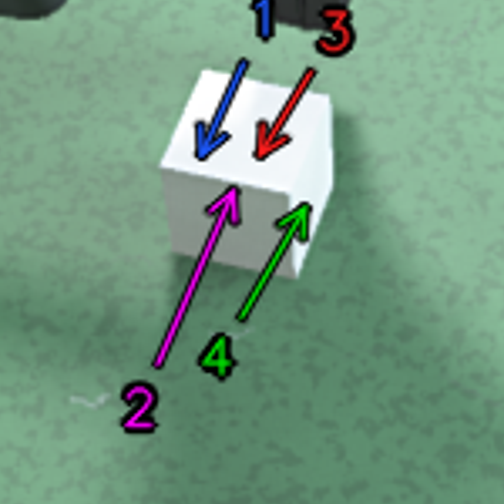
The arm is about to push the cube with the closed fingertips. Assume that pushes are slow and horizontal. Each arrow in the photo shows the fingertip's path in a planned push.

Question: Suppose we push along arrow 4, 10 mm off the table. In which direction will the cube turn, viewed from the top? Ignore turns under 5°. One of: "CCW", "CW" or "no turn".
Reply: CCW
